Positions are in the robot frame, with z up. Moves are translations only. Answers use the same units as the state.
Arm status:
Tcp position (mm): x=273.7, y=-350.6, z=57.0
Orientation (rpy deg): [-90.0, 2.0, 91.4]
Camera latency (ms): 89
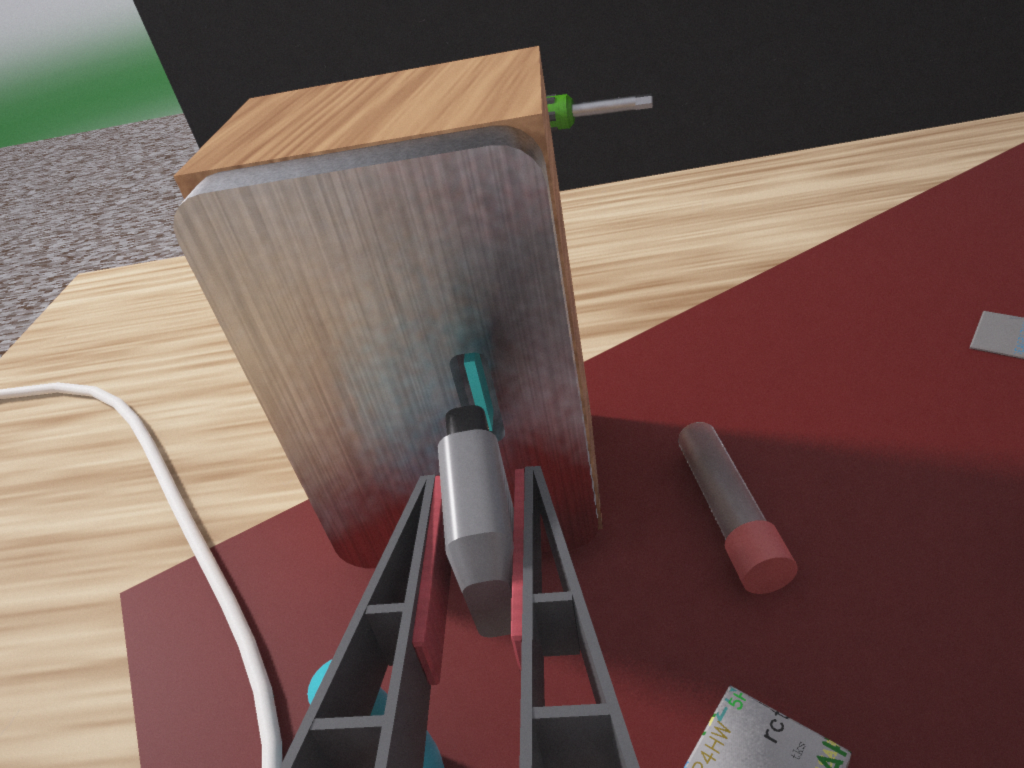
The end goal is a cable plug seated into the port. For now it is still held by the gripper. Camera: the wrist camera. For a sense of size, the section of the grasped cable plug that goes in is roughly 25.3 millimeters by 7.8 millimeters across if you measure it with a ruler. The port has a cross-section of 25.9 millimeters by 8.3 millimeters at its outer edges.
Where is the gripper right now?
x=273.7, y=-350.6, z=57.0
